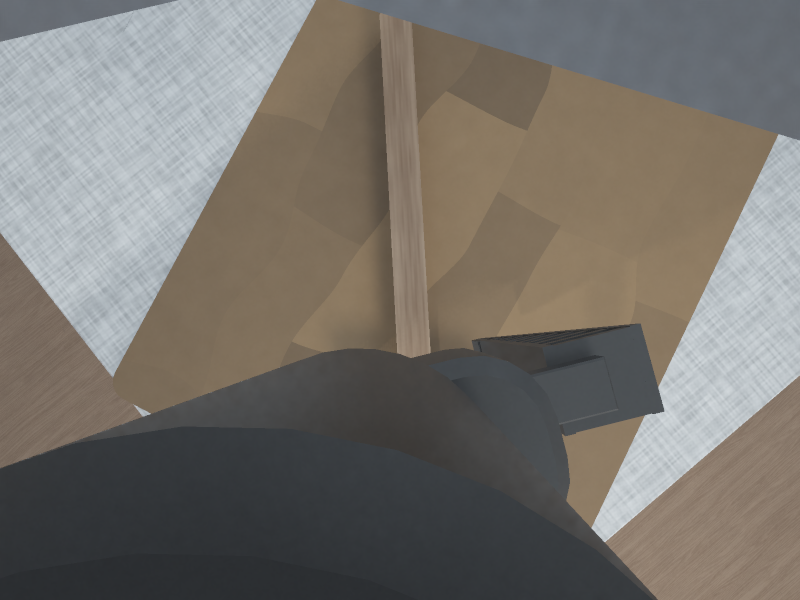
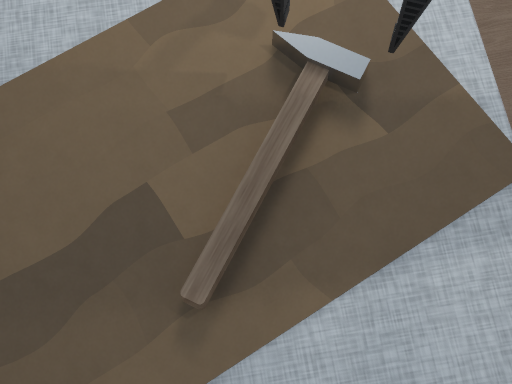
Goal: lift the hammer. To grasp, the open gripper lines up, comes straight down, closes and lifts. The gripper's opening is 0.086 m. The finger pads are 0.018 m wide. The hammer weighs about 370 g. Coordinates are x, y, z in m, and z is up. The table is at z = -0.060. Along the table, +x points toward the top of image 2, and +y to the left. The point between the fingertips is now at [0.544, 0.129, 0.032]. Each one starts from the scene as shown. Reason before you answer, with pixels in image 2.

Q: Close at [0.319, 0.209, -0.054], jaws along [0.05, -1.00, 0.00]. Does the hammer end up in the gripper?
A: Open fingertips: [185, 333] and [292, 327]
Their height above the table: 0.006 m
Way in: clear.
Between the pads: nothing. They close 0.011 m to the side of it.
Answer: No.

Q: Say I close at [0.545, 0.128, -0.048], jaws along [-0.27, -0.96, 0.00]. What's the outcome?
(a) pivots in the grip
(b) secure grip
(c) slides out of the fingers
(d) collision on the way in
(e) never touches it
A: Open fingertips: [284, 69] and [376, 92]
Their height above the table: 0.012 m
Way in: clear.
The fingers overlap it by 0.011 m from their tips.
Width at the pads: 0.054 m
Once gripped, the pads press on it about 10° from head-on.
Weight: about 370 g
Center of mass: [316, 77], 0.012 m horizontally from the middle of where it's gripped
The pads can hold that.
Answer: b

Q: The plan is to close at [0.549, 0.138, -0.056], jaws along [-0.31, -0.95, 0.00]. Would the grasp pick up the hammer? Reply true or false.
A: Open fingertips: [273, 69] and [364, 94]
Their height above the table: 0.004 m
Way in: clear.
The fingers overlap it by 0.020 m from their tips.
Width at the pads: 0.052 m
Once gripped, the pads press on it about 5° from head-on.
Weight: about 370 g
Center of mass: [316, 77], 0.011 m horizontally from the middle of where it's gripped
The pads can hold that.
Answer: true

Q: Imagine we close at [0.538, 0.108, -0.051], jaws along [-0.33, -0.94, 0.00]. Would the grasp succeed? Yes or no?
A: Open fingertips: [307, 76] and [398, 103]
Their height above the table: 0.009 m
Way in: a finger hits the hammer at [310, 63].
Answer: No

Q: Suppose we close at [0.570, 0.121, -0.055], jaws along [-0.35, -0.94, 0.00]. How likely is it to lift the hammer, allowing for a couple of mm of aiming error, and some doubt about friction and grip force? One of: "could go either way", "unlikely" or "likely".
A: Open fingertips: [292, 47] and [381, 75]
Their height above the table: 0.005 m
Way in: a finger hits the hammer at [290, 44].
Answer: unlikely
